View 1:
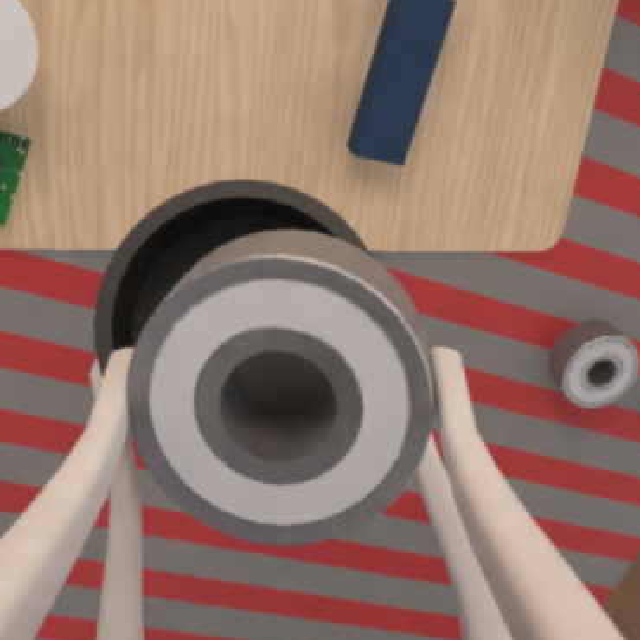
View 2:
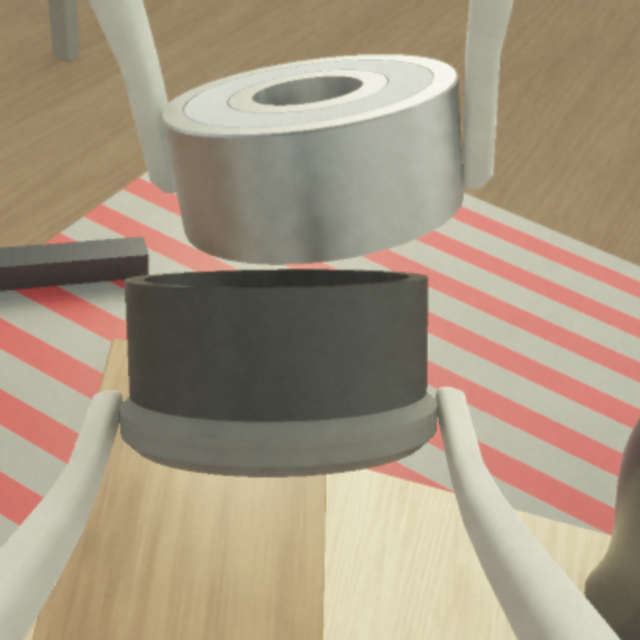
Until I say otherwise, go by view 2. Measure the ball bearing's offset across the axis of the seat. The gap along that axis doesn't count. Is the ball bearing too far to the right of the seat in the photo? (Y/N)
Y
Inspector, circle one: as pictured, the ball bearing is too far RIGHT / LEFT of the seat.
Right
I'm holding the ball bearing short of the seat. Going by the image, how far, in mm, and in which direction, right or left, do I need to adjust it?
6.5 mm, left
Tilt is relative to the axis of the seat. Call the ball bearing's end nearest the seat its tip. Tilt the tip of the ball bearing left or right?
Left
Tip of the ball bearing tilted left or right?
Right
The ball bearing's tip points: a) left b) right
b
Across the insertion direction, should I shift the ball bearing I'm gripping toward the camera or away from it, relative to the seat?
I should shift it away from the camera.
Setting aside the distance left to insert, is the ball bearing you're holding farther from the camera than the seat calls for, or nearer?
Nearer
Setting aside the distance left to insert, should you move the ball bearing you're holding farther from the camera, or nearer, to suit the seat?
Farther
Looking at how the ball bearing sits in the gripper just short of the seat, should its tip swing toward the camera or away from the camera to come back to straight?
Its tip should swing 20.4° toward the camera.
